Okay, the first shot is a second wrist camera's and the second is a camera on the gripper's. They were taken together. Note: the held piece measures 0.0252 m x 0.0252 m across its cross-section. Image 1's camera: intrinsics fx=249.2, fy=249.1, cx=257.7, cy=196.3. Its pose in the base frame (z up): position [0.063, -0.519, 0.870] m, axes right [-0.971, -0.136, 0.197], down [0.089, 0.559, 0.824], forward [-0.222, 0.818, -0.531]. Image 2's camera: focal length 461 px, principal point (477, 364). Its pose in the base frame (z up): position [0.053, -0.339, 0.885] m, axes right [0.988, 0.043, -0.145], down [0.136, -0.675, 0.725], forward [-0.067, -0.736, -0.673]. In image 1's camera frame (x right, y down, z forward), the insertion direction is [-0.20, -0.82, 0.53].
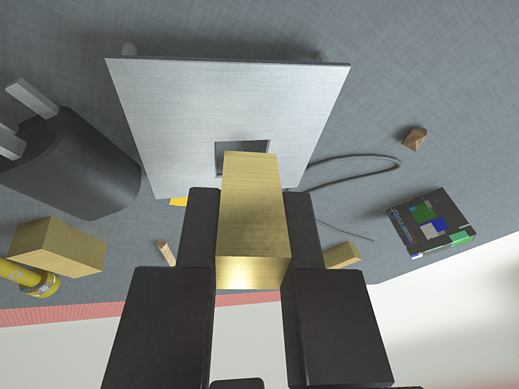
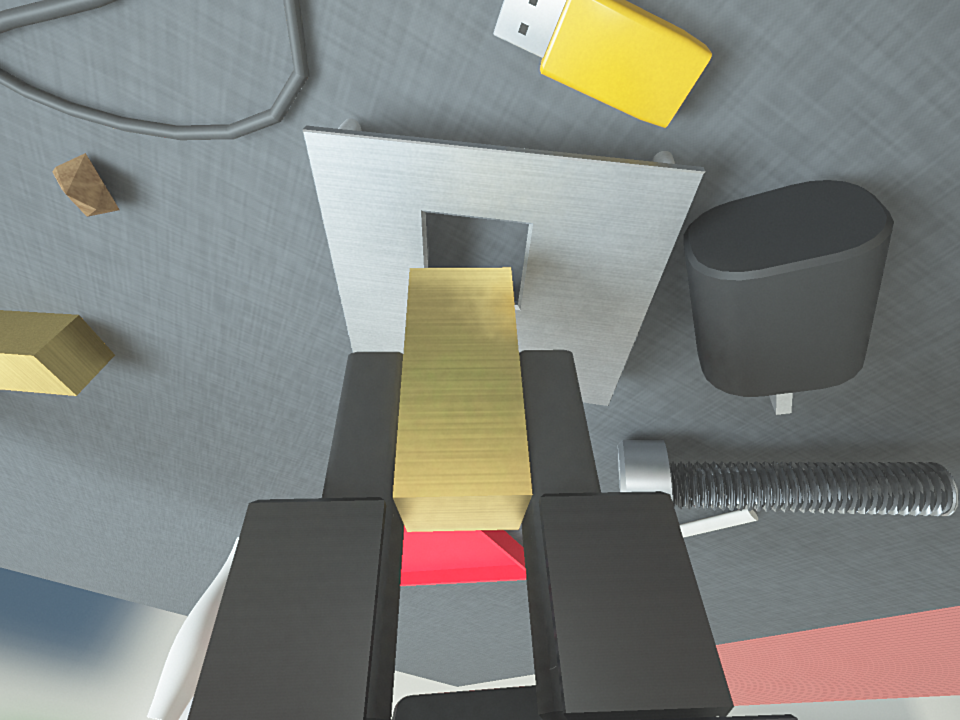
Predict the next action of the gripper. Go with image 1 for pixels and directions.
Swing the held piece's tail end 8 degrees right and 12 degrees to the far side, pivoting on its tip. Shift the held piece 3 mm left and 4 mm to the far side. Then slide it straight in.
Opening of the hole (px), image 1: (241, 160)
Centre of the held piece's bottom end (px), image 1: (248, 171)
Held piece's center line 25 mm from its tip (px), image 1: (249, 208)
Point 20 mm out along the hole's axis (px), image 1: (247, 188)
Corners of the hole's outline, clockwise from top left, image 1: (216, 143), (268, 140), (261, 173), (216, 177)
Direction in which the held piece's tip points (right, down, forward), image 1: [-0.04, -0.73, 0.69]
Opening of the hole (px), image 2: (474, 264)
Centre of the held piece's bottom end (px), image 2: (460, 301)
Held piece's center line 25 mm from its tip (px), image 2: (461, 380)
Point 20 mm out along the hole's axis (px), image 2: (462, 309)
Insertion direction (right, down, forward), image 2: [0.15, -0.72, 0.67]
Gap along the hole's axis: 12 mm
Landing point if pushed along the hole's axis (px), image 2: (467, 275)
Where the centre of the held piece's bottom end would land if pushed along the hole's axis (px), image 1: (244, 154)
